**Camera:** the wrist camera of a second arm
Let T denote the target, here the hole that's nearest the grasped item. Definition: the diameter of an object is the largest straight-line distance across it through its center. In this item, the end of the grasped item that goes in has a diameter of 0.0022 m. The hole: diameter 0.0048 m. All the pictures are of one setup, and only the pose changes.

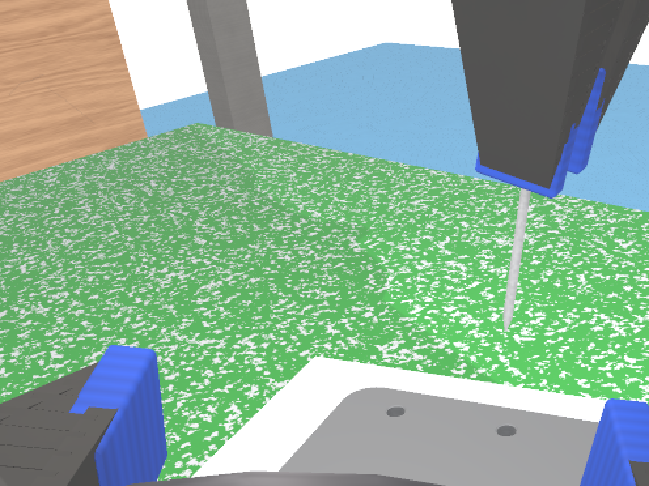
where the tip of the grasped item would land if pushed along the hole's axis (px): (508, 432)

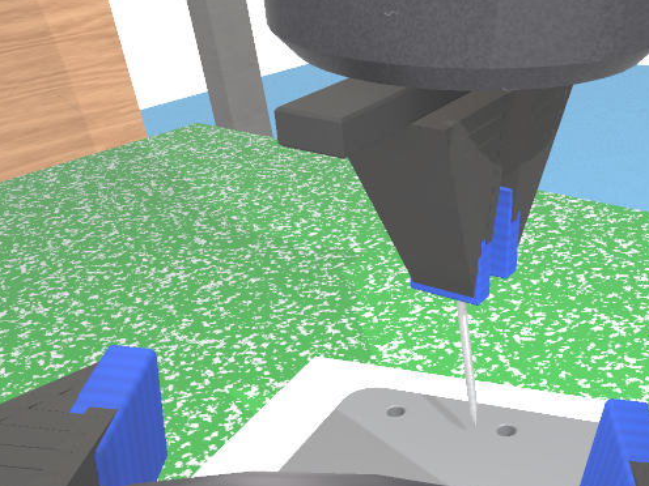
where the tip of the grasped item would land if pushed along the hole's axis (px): (476, 435)

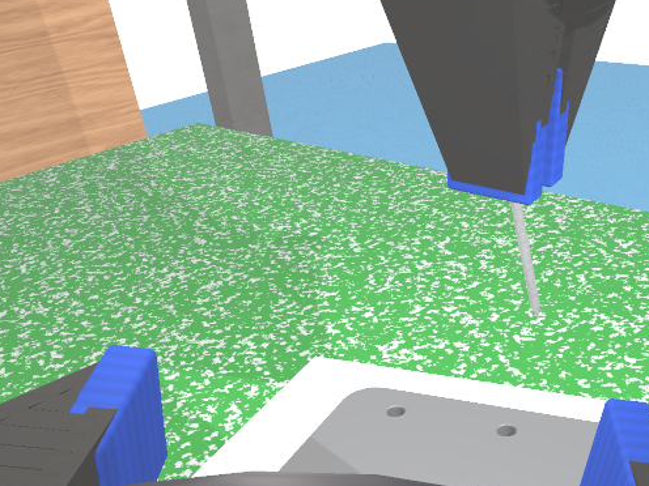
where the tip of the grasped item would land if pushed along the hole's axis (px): (538, 414)

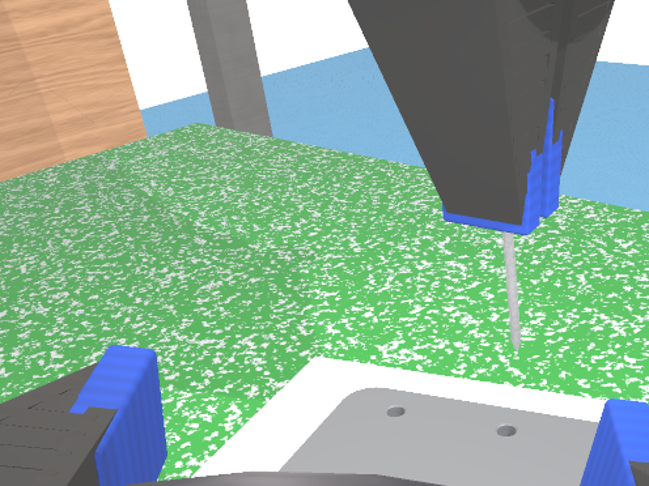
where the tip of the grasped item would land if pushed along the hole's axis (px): (519, 434)

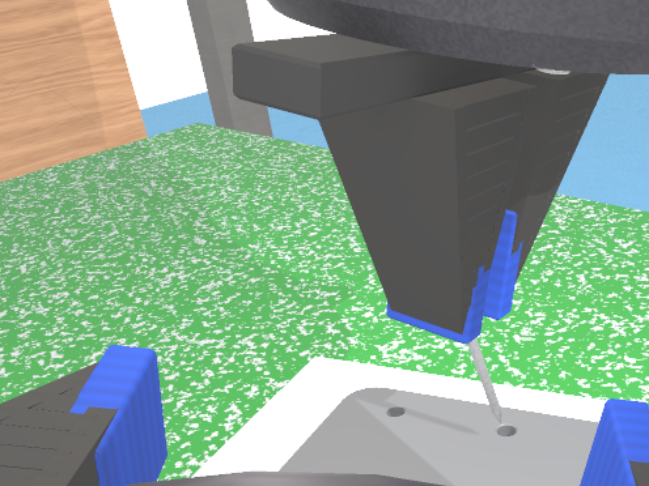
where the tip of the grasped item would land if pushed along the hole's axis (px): (501, 446)
